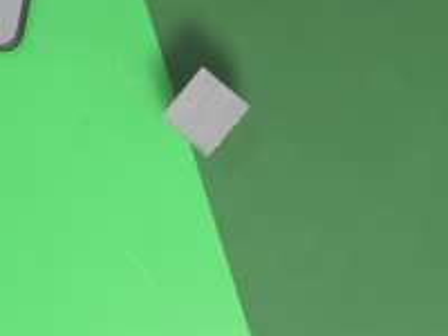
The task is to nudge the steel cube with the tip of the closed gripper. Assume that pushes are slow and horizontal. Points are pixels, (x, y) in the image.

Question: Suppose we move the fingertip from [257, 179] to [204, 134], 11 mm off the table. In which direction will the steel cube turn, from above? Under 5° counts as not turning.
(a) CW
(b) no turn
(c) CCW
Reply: a
